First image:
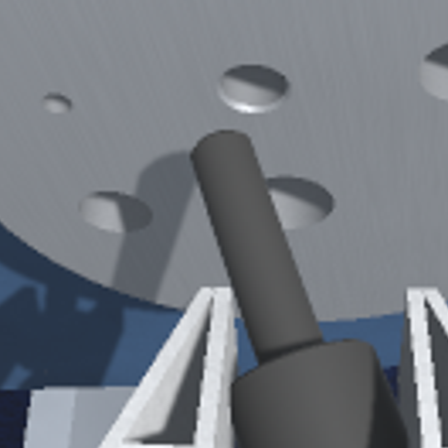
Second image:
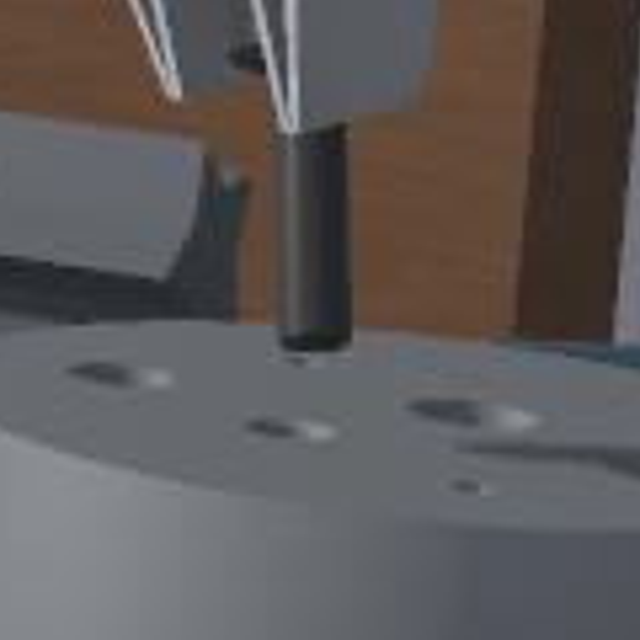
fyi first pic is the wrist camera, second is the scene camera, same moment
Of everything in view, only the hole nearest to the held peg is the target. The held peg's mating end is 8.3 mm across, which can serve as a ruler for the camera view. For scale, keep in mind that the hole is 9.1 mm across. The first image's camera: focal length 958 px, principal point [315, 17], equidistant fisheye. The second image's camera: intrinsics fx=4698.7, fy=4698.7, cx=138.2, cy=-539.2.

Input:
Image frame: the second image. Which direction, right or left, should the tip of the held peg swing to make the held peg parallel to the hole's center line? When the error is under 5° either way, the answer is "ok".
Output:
Left
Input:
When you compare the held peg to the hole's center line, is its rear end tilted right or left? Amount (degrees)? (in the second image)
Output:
Left, 7°
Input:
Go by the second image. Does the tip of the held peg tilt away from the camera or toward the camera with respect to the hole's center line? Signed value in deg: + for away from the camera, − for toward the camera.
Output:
-20
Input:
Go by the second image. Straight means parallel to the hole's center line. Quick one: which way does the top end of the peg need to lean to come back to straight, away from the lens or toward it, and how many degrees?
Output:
Toward the lens, 20°
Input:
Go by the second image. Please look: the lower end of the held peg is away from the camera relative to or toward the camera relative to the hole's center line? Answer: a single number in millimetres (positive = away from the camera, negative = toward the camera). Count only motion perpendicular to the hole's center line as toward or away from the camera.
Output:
-3.7
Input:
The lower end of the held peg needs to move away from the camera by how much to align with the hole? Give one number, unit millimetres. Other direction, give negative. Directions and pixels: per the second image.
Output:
3.7
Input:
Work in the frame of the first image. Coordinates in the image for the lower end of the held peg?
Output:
[218, 144]
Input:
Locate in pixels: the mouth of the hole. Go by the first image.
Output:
[253, 89]
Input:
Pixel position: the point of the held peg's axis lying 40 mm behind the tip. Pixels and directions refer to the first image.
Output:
[320, 431]
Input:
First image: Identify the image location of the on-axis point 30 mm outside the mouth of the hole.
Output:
[241, 283]
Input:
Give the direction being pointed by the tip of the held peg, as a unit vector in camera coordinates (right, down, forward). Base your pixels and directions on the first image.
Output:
[-0.33, -0.75, 0.58]
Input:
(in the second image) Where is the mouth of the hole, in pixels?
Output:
[290, 429]
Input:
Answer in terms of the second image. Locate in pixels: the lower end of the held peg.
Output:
[314, 348]
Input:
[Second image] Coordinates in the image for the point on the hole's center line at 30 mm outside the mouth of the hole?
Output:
[315, 161]
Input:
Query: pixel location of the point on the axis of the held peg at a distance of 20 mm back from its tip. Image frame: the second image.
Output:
[311, 169]
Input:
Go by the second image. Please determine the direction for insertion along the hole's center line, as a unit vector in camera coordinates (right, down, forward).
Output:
[-0.10, 1.00, 0.00]
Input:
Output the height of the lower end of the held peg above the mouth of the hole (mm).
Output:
9.9 mm
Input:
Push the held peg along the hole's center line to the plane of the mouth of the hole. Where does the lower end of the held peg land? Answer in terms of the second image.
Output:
[306, 437]
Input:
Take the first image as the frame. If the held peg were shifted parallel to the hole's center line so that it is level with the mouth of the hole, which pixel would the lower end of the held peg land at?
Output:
[223, 85]
